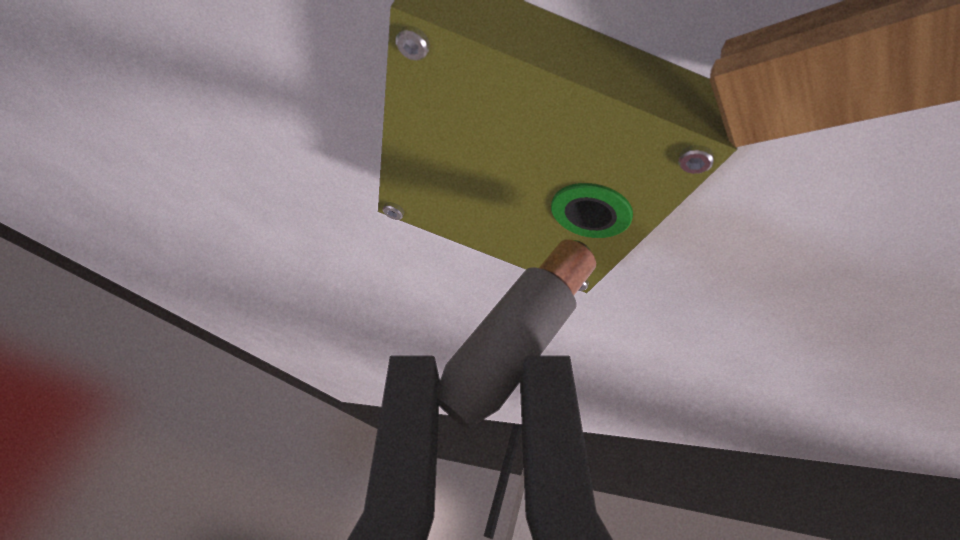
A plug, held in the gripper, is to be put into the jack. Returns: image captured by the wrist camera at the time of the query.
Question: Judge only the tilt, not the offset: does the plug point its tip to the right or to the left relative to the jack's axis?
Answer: right
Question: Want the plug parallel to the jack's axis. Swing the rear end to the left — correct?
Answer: no
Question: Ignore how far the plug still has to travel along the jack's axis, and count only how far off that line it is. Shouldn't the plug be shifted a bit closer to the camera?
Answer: Yes
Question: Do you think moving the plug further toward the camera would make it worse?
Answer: No
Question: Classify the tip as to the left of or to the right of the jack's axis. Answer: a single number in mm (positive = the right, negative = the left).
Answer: -0.2
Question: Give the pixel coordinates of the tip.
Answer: [580, 251]
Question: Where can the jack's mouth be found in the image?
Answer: [590, 214]
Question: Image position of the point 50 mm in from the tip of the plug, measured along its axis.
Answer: [454, 409]
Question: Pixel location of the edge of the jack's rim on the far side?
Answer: [587, 227]
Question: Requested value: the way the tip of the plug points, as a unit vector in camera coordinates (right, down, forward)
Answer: [0.61, -0.69, 0.39]
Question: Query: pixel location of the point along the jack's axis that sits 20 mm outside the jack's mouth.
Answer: [574, 278]
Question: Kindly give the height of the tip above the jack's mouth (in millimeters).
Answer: 10.9 mm
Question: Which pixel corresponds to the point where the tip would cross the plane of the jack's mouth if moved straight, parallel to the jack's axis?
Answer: [588, 217]
